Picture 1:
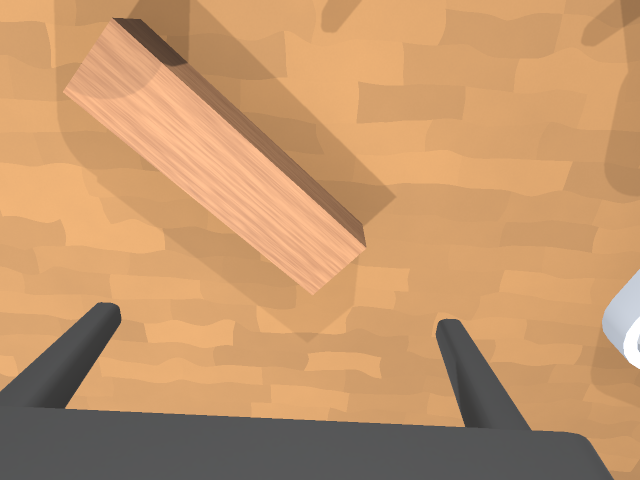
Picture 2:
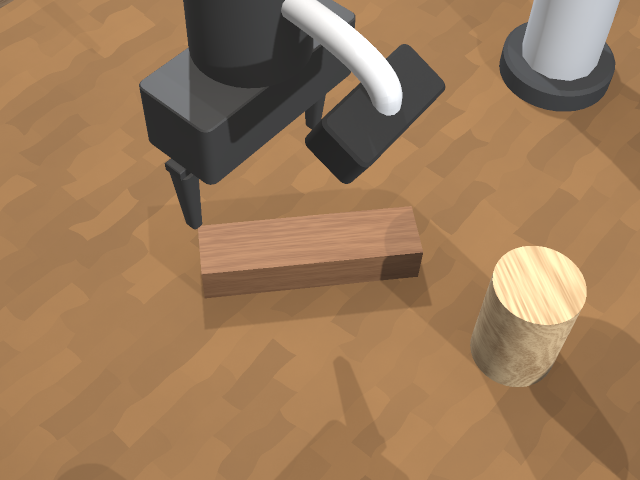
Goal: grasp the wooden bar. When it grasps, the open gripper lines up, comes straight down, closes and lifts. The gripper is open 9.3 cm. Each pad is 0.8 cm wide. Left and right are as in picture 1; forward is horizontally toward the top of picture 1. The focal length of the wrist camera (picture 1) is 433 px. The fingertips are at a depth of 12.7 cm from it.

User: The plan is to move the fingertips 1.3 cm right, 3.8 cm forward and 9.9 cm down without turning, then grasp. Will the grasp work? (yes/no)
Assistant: no

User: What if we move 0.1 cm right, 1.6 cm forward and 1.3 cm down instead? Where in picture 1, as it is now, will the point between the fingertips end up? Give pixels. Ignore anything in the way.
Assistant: (285, 251)

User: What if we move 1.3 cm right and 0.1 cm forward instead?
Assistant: (324, 319)
